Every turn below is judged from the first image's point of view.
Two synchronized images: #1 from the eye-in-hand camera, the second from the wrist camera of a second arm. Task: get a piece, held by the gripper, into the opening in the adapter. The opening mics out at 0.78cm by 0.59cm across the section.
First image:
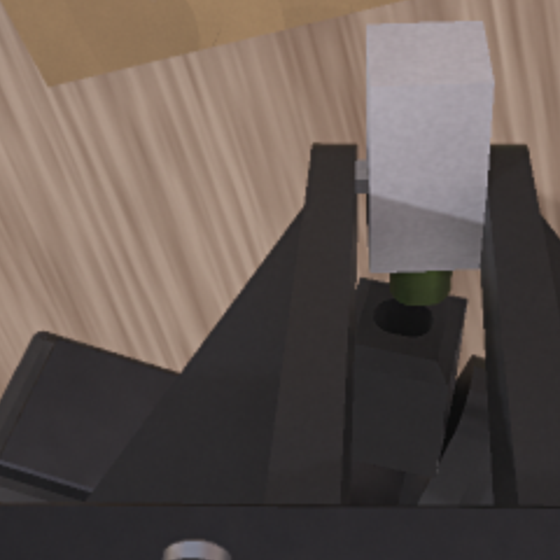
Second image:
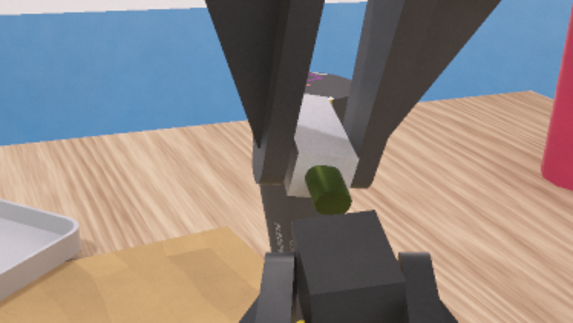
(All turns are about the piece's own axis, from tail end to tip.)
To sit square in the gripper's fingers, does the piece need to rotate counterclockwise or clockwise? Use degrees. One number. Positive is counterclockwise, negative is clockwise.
-3

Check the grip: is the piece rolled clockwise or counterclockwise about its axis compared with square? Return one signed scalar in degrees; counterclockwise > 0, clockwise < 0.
3
